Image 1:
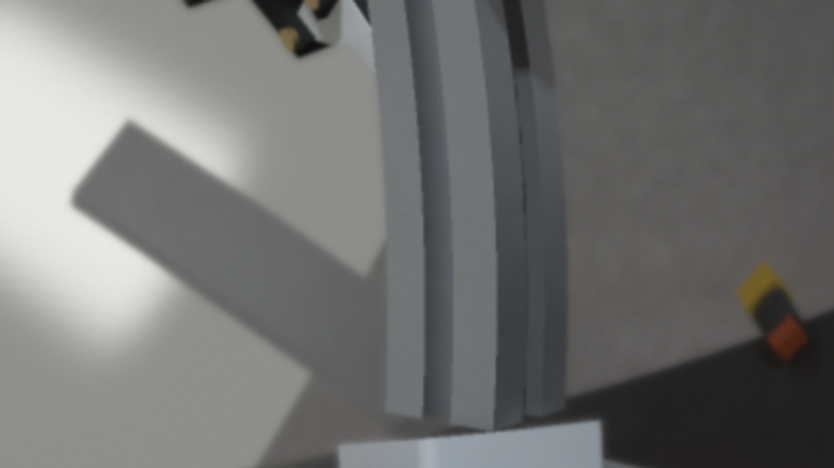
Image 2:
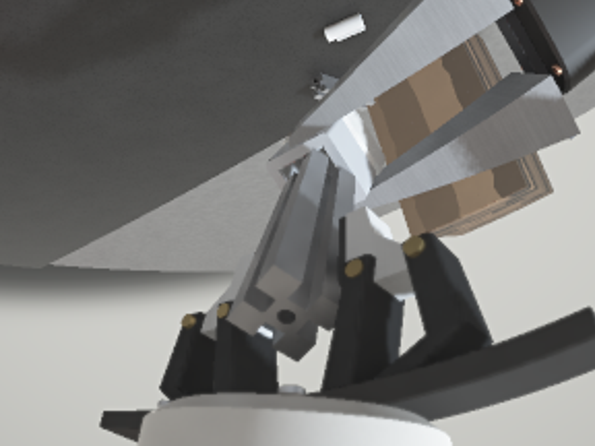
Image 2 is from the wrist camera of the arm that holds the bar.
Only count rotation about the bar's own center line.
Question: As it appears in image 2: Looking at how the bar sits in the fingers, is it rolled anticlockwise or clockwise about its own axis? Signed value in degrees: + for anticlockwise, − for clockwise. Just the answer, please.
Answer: 22
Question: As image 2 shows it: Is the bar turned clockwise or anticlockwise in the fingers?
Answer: Anticlockwise
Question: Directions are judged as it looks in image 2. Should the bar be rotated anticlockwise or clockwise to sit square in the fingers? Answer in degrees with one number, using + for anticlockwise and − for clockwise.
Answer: -22
